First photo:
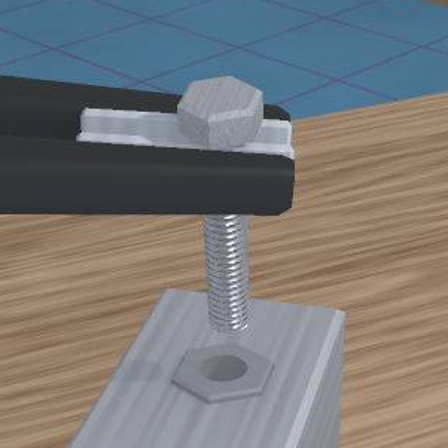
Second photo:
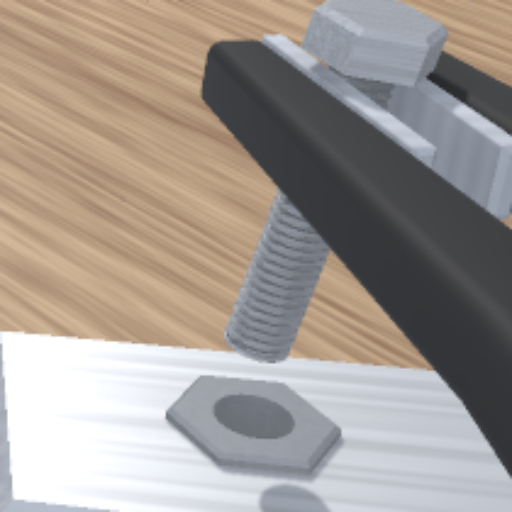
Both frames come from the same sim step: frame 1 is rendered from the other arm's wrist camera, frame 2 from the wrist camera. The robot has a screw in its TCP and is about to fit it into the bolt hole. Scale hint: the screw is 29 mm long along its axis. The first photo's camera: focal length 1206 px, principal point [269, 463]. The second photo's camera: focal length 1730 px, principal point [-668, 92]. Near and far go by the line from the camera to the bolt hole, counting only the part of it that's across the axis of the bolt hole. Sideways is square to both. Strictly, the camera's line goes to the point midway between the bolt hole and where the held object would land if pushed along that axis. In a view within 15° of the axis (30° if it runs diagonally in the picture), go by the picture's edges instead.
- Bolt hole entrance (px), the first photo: [223, 367]
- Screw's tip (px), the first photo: [229, 320]
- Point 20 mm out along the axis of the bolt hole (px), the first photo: [219, 217]
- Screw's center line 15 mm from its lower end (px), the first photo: [225, 214]
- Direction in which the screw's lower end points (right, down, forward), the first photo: [0.01, 0.69, 0.72]
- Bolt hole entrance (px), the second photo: [253, 416]
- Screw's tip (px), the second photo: [255, 345]
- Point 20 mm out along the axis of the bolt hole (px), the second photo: [293, 204]
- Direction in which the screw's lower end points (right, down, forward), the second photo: [-0.07, 0.88, 0.46]
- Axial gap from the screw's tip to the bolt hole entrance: 6 mm
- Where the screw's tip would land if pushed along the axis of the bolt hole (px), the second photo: [243, 409]
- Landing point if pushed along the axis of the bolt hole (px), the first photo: [230, 365]
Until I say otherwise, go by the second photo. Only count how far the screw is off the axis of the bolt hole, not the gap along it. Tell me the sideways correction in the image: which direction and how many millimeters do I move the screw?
Right, 1 mm
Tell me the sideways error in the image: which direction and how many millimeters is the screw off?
Left, 1 mm
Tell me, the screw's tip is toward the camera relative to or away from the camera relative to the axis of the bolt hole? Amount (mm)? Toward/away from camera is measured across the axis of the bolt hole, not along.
1 mm away
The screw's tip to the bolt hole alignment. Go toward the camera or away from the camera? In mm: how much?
1 mm toward
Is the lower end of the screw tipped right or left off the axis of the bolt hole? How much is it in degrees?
8° left
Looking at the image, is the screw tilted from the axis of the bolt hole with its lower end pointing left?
Yes
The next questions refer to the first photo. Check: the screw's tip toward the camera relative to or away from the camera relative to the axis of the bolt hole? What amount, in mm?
0 mm
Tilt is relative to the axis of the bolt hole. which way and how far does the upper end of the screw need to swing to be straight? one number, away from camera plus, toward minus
+9°
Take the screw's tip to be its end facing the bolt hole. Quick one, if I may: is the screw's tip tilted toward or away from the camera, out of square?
Away
